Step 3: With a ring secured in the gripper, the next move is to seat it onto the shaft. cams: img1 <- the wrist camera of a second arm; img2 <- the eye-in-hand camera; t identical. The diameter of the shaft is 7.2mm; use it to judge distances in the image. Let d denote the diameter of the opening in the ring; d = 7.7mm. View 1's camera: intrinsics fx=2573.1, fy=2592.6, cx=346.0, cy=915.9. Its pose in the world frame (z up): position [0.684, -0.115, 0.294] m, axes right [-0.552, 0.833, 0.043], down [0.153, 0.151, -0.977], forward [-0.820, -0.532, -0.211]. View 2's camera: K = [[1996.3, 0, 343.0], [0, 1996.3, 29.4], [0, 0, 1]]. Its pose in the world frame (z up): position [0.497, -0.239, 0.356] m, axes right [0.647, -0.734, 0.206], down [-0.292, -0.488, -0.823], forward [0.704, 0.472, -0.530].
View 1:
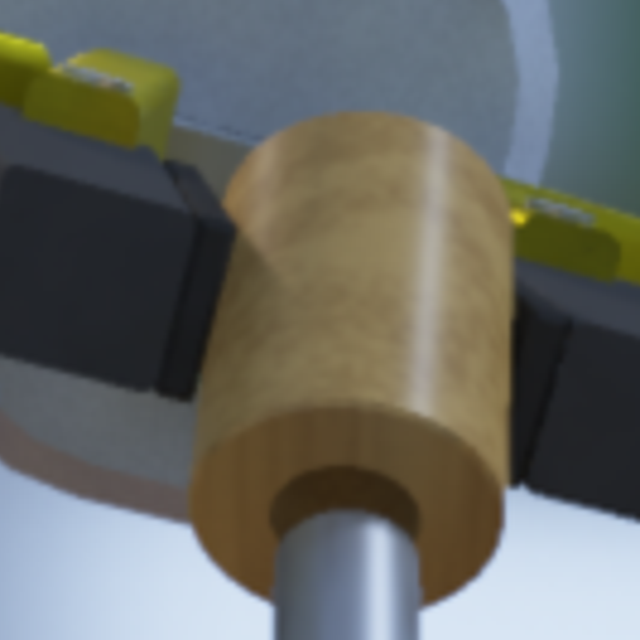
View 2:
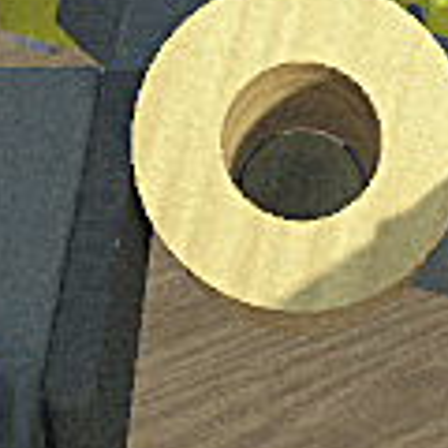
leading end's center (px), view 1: [345, 520]
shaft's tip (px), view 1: [346, 567]
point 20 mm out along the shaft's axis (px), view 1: [346, 324]
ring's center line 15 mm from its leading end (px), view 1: [361, 313]
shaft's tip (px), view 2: [301, 190]
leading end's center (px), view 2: [302, 193]
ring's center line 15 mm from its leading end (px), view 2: [302, 158]
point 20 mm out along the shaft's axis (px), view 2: [308, 196]
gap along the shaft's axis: 3.8 mm
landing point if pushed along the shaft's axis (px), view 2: [301, 192]
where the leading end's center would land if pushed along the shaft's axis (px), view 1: [345, 569]
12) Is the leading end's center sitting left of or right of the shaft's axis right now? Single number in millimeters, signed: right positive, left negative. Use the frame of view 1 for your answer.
0.0
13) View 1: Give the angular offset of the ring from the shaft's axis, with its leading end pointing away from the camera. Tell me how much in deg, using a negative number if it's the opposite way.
+7
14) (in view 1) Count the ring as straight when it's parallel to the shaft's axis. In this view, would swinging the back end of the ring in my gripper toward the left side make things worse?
No
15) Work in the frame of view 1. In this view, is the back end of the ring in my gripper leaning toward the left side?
No
